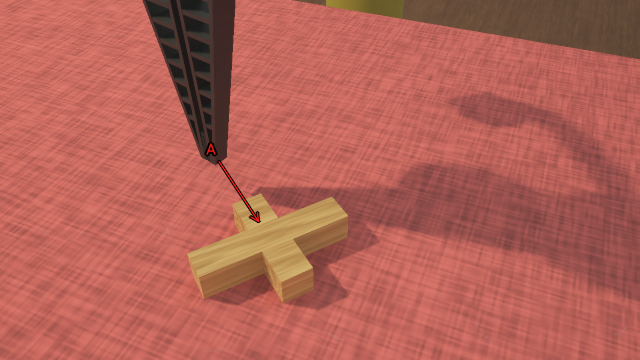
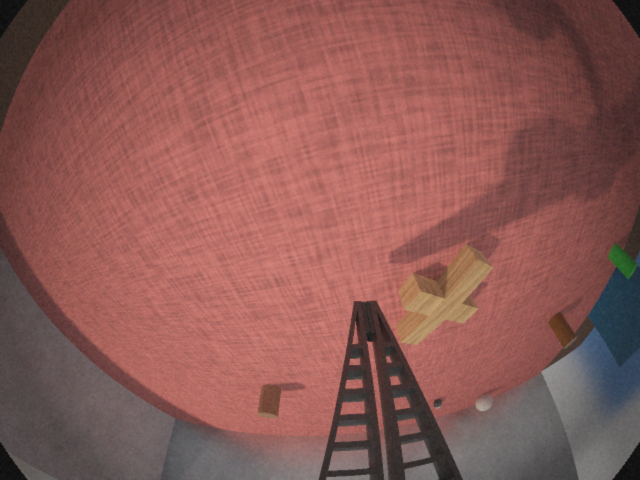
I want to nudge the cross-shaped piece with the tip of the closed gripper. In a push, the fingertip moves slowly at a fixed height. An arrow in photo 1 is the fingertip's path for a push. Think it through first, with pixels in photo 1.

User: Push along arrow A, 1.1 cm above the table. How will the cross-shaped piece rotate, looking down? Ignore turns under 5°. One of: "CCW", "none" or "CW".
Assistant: Center of mass: (271, 245)
Path: (218, 161) to (258, 221)
Looking along the push, its line passes 0.1 cm left of the center of mass.
That leaves almost no lever to turn it.
Answer: none
